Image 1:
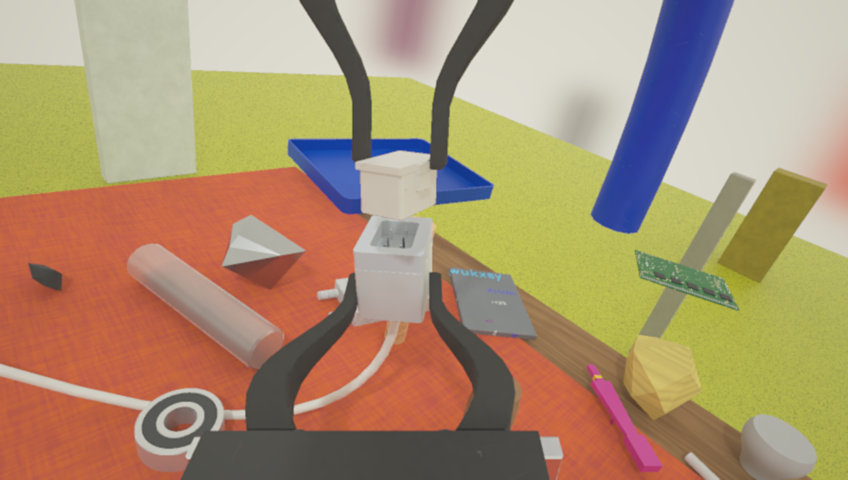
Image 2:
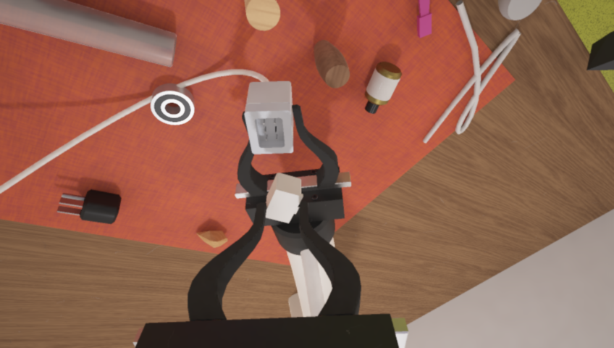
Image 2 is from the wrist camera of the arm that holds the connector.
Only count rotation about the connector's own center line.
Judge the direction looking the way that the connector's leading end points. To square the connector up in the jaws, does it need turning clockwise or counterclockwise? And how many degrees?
23° counterclockwise
